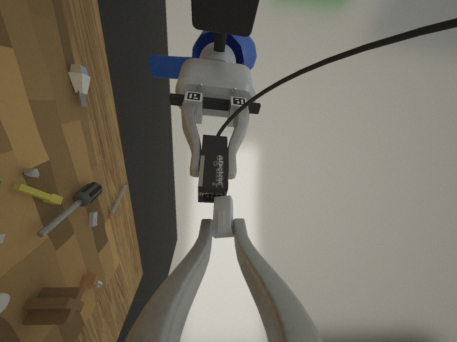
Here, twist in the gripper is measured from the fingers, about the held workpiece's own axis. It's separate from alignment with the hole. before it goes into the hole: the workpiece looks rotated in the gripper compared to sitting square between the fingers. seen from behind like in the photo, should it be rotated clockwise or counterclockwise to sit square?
clockwise
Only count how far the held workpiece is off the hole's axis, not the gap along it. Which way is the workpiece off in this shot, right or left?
It's off to the right.
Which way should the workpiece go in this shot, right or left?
It should go left.
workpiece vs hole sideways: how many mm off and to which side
8 mm, right
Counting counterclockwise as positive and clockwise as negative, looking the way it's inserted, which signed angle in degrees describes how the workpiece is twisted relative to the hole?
21°
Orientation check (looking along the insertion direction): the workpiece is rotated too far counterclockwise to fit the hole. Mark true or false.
True
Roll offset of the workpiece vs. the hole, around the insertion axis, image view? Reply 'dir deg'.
ccw 21
